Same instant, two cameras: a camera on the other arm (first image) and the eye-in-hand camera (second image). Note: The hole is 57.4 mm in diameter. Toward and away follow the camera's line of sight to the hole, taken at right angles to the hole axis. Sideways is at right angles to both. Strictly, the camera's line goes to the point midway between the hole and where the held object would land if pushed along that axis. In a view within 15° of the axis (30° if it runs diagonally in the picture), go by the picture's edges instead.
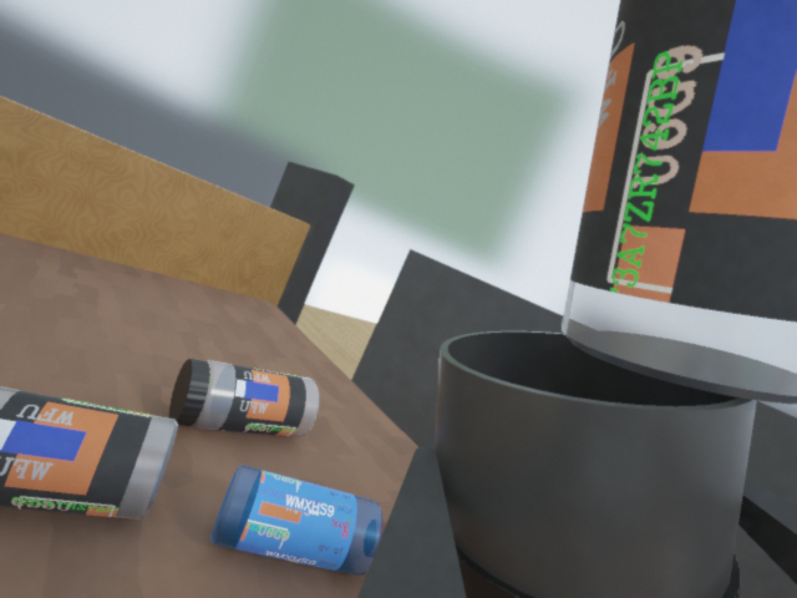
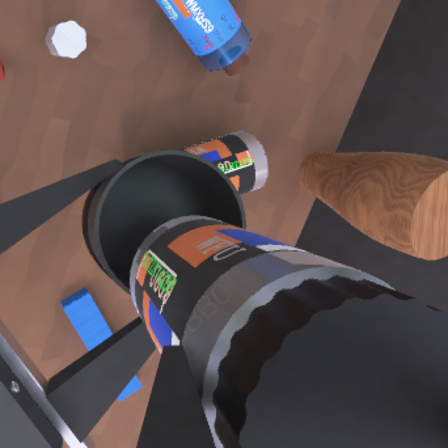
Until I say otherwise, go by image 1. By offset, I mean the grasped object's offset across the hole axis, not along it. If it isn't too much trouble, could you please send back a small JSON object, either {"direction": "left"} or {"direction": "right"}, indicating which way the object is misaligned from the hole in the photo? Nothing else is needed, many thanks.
{"direction": "right"}
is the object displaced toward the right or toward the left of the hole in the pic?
toward the right
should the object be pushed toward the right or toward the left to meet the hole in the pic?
toward the left
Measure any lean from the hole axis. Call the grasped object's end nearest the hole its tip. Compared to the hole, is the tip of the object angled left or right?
Left.
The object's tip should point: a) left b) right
b
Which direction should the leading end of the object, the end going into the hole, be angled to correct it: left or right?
right
